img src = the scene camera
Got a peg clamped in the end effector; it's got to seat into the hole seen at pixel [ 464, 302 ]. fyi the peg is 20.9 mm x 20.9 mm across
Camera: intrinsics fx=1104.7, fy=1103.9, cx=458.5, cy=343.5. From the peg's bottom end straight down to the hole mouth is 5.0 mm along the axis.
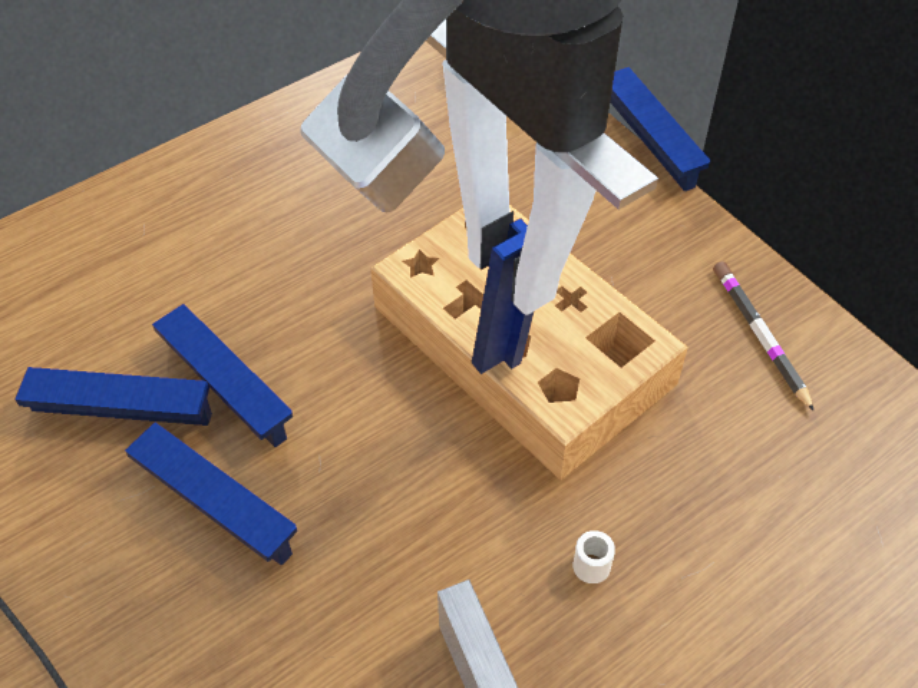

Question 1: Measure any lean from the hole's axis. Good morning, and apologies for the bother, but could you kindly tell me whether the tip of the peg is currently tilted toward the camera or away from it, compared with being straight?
Away
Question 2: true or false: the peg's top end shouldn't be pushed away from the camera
false
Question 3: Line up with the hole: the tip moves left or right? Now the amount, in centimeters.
left, 1.5 cm
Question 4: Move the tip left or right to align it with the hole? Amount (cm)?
left, 1.5 cm
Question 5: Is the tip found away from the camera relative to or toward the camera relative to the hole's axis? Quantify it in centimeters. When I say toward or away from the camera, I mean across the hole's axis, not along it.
toward, 4.1 cm
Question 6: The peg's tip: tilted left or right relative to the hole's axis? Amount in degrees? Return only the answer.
left, 5 degrees
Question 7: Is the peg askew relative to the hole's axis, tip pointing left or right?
left
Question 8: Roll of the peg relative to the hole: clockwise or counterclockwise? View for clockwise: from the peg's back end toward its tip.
clockwise
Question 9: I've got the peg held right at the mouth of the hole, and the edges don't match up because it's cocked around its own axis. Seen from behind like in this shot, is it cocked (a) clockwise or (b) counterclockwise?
a
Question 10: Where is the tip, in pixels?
[492, 359]
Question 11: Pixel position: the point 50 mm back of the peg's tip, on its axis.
[503, 304]
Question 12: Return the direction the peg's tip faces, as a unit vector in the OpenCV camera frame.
[-0.09, 0.53, 0.84]
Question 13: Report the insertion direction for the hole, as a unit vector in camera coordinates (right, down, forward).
[0.01, 0.59, 0.81]
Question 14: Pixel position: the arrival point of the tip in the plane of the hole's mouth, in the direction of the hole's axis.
[491, 365]
